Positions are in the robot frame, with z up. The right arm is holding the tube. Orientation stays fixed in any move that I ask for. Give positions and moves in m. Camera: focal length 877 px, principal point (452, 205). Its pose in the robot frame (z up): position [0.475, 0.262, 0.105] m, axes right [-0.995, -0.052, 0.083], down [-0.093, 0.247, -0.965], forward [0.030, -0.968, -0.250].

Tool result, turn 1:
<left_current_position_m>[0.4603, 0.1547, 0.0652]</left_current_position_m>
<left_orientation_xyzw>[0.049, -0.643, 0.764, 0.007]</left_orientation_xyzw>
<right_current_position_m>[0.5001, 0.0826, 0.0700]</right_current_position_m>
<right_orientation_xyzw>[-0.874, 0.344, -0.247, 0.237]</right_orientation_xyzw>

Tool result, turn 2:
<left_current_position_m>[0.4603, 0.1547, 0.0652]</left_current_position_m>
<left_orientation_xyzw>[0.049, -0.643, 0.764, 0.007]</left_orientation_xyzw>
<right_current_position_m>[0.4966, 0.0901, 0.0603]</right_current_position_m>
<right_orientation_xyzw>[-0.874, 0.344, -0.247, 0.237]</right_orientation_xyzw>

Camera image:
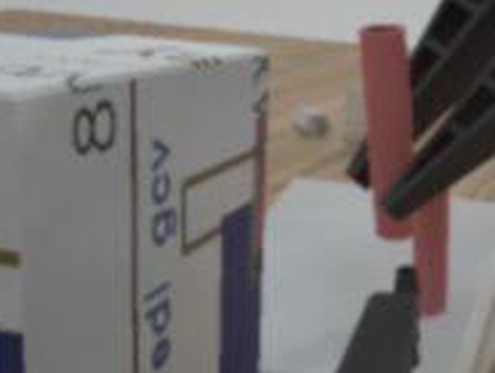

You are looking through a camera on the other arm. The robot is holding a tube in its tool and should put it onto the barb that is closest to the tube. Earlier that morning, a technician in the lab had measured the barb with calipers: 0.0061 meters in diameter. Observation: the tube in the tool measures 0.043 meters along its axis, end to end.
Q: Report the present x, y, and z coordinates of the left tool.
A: [0.4603, 0.1547, 0.0652]
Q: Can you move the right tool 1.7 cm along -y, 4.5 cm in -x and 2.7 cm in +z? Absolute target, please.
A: [0.4516, 0.0731, 0.0873]
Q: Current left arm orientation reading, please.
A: [0.049, -0.643, 0.764, 0.007]
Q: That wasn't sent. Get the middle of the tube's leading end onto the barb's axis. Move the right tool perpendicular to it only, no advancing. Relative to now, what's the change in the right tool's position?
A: [-0.0018, -0.0013, 0.0005]
